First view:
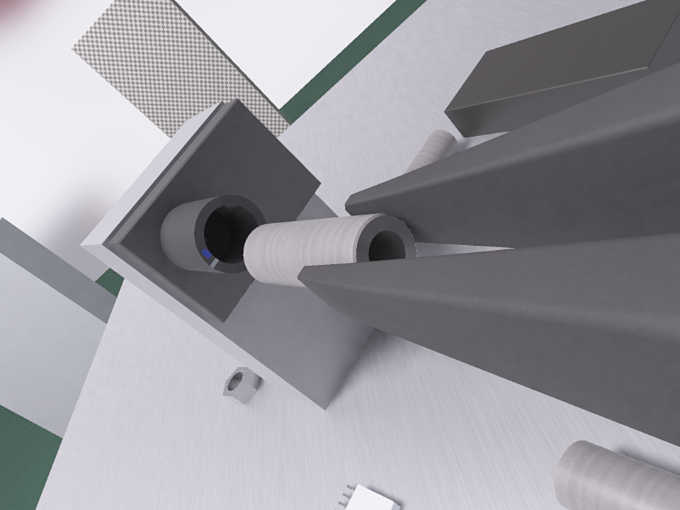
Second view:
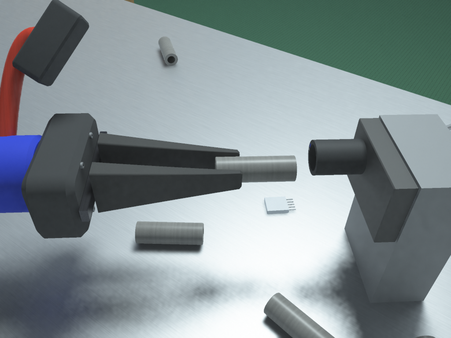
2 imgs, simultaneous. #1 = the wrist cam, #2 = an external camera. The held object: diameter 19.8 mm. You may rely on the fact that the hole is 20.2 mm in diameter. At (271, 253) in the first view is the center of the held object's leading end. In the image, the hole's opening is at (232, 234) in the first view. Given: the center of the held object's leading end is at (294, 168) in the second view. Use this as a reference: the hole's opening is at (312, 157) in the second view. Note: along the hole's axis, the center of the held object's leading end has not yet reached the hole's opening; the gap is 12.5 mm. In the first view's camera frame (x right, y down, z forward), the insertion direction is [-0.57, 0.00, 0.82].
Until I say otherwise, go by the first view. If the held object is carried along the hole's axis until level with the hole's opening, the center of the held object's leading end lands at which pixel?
(254, 253)
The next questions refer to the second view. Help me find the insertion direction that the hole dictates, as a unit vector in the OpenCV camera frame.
[1.00, -0.02, 0.06]
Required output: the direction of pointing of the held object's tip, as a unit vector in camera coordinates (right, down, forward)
[1.00, -0.02, 0.06]
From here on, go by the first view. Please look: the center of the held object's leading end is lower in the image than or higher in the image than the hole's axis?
Lower
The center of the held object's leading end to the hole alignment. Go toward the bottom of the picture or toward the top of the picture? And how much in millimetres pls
Up, 6.9 mm
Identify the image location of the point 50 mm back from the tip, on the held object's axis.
(362, 254)
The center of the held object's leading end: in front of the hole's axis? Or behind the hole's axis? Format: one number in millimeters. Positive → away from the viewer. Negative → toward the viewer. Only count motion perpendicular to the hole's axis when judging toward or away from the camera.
7.9
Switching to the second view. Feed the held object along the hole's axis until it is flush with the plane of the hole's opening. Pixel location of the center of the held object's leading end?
(310, 168)
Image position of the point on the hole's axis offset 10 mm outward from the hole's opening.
(299, 157)
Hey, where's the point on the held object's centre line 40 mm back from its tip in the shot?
(241, 169)
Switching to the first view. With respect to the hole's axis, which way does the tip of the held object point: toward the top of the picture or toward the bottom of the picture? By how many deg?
0°
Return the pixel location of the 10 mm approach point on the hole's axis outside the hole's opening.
(245, 233)
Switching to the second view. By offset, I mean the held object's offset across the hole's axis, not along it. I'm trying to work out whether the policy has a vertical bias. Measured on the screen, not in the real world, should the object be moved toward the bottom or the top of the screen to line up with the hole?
Top
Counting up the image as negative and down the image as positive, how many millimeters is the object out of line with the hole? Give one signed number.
+7.8 mm
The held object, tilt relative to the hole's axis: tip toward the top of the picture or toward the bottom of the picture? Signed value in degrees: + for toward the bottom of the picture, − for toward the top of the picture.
0
